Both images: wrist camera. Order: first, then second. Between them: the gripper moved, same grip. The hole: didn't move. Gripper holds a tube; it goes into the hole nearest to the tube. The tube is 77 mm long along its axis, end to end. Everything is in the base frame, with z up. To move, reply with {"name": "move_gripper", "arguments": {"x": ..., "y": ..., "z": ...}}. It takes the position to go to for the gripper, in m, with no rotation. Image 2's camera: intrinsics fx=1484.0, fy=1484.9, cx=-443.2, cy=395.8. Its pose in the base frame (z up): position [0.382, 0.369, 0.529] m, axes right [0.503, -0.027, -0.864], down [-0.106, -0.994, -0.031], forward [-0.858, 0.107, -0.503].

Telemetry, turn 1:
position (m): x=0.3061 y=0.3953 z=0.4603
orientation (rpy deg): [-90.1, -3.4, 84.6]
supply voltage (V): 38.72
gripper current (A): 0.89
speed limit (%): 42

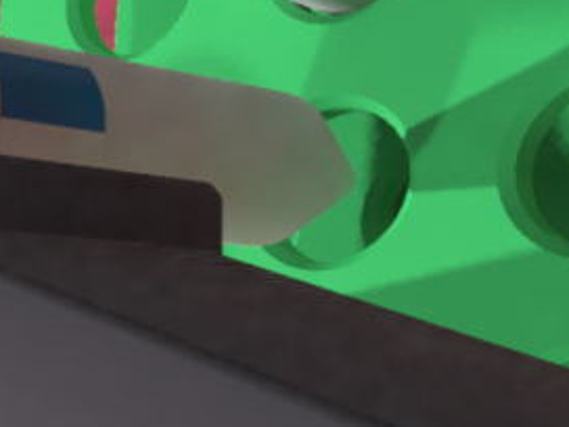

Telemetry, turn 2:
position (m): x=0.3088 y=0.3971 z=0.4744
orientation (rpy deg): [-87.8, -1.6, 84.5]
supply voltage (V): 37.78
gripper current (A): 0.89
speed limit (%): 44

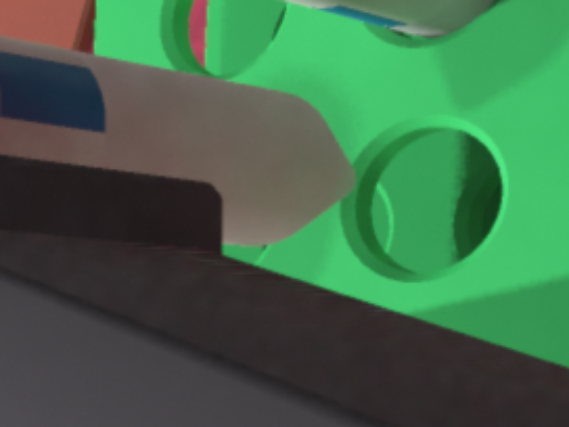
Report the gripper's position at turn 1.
x=0.3061 y=0.3953 z=0.4603

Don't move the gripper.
{"name": "move_gripper", "arguments": {"x": 0.3088, "y": 0.3971, "z": 0.4744}}

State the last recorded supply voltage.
37.78 V
